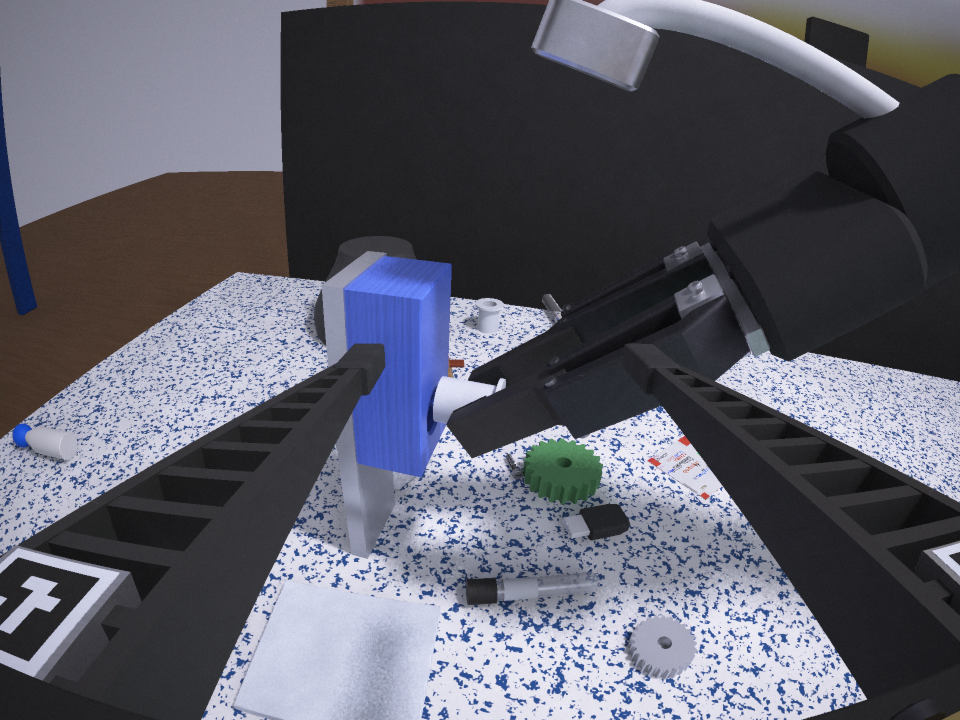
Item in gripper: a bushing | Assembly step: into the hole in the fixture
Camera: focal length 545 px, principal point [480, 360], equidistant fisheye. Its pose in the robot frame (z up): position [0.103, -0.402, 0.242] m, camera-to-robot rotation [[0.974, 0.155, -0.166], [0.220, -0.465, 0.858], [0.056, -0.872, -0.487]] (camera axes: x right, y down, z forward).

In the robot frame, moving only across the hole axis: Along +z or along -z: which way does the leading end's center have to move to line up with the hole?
-z

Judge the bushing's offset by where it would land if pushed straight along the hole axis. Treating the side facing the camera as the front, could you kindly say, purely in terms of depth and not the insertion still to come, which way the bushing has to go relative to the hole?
Toward the back

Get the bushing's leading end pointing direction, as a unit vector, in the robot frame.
[-1.00, -0.01, 0.02]

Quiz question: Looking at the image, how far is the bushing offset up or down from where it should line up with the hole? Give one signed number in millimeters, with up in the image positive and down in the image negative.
+5.7 mm

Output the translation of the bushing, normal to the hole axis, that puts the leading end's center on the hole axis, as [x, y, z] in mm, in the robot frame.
[0.0, 2.3, -8.6]

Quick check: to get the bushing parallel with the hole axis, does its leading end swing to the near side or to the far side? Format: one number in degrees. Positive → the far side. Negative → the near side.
1
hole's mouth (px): [434, 410]
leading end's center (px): [439, 398]
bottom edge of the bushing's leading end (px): [435, 421]
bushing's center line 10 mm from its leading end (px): [460, 402]
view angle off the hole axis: 77°
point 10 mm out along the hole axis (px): [454, 414]
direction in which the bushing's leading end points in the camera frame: [-0.97, -0.17, 0.15]
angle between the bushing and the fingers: 39°
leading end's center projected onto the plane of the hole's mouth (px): [433, 397]
